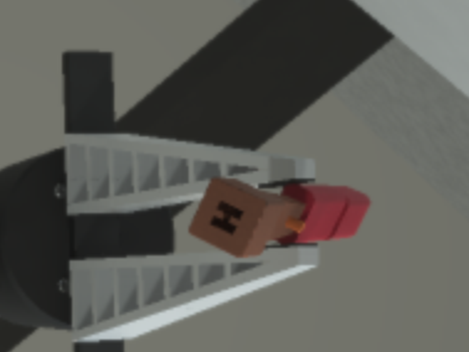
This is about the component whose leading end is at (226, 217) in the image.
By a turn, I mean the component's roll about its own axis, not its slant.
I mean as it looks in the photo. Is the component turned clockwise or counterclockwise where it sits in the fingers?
Clockwise
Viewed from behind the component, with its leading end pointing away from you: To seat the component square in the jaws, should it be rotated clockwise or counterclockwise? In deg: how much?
Clockwise, 29 deg
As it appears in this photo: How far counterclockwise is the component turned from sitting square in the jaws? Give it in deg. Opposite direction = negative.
-29
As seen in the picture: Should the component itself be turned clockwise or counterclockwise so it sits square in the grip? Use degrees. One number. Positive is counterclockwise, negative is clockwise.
29
